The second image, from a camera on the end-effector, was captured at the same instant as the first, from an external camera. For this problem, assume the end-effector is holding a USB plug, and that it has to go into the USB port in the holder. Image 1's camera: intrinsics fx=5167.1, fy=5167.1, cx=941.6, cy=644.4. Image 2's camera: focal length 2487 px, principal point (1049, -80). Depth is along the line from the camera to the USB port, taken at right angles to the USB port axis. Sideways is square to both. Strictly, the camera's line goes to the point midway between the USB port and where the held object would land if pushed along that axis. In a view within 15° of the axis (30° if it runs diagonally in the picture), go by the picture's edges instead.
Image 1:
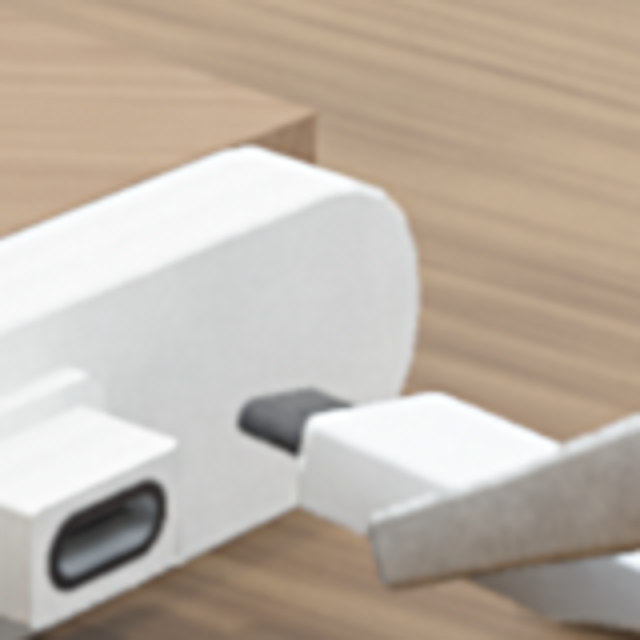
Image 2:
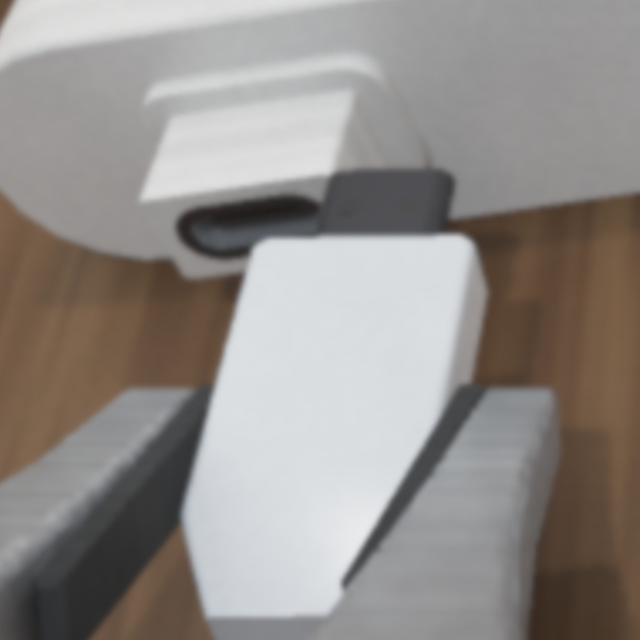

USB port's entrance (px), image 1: (107, 535)
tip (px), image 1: (274, 409)
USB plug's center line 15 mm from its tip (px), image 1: (464, 491)
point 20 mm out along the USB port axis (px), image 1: (363, 633)
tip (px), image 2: (392, 178)
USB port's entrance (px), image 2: (256, 227)
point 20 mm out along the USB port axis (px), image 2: (177, 467)
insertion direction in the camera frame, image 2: [0.00, -0.65, 0.76]
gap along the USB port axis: 3 mm
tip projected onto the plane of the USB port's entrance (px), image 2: (401, 148)
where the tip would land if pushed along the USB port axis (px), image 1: (241, 396)

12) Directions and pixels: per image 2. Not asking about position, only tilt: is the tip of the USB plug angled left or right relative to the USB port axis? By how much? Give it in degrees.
left, 2°

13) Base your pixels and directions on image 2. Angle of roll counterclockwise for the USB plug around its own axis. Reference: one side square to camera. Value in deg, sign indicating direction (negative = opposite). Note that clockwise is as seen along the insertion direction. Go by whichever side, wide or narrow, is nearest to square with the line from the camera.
+19

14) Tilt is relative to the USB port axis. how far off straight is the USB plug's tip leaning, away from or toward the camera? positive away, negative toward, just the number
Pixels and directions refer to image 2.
-3°

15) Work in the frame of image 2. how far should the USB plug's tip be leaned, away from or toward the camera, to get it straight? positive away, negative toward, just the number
+3°

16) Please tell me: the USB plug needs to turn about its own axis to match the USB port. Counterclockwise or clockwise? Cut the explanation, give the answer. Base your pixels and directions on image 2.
counterclockwise

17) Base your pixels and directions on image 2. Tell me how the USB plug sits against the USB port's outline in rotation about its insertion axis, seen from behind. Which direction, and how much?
Clockwise, 11 degrees

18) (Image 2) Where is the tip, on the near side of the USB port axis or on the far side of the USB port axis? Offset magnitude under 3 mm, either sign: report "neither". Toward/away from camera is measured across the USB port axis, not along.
near side

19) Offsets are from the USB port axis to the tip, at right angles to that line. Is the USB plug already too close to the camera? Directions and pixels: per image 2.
Yes
